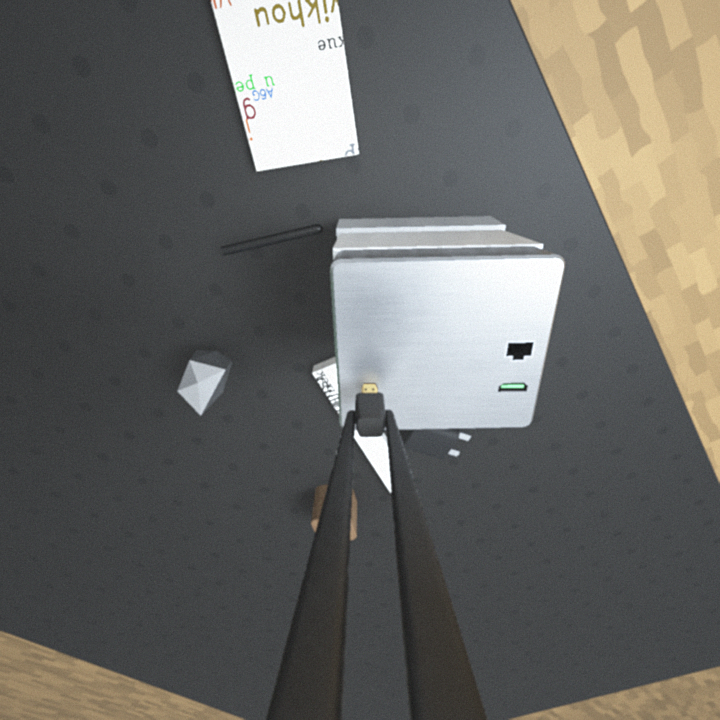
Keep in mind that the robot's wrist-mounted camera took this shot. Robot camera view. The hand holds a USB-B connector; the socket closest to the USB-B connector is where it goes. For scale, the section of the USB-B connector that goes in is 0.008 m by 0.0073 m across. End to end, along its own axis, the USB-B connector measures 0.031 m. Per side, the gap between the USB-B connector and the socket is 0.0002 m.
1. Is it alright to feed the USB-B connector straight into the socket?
Yes. It's lined up and straight, so push it straight in.
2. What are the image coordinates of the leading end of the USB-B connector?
[369, 389]
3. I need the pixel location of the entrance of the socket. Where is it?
[369, 389]
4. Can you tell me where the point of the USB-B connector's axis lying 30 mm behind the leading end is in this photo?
[370, 426]
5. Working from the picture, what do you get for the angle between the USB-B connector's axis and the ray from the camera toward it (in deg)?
31.1°
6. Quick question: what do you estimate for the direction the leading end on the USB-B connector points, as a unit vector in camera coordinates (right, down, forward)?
[-0.01, -0.43, 0.90]
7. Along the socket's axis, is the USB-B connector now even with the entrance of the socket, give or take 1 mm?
yes
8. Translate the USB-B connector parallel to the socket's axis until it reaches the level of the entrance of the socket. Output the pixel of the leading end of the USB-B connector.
[369, 389]
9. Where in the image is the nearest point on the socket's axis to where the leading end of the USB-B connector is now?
[369, 390]
